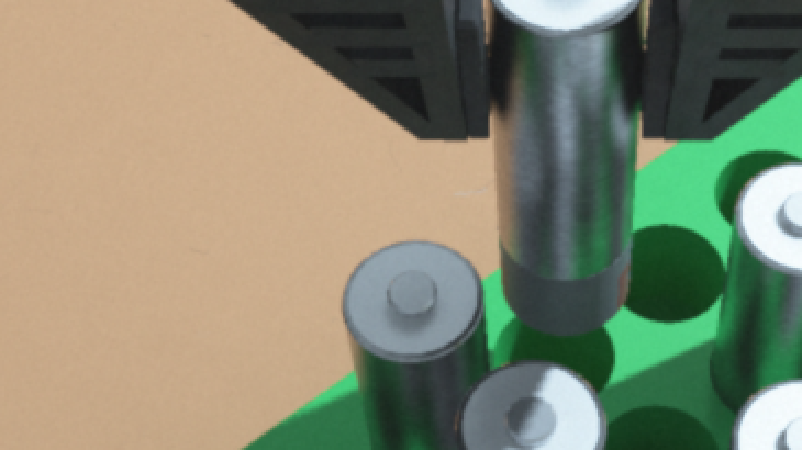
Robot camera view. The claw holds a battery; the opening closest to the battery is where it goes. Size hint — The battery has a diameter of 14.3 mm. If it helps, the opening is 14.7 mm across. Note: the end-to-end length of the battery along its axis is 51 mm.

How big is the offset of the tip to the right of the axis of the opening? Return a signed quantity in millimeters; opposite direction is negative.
+1
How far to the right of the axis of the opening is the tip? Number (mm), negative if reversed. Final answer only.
+1
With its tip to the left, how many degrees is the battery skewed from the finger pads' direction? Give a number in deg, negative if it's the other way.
0
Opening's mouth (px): [554, 355]
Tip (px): [565, 282]
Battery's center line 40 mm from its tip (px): [565, 48]
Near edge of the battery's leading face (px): [565, 337]
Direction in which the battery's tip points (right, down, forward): [0.02, 0.59, 0.80]
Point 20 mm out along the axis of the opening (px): [553, 265]
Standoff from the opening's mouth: 17 mm
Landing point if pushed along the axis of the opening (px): [564, 356]
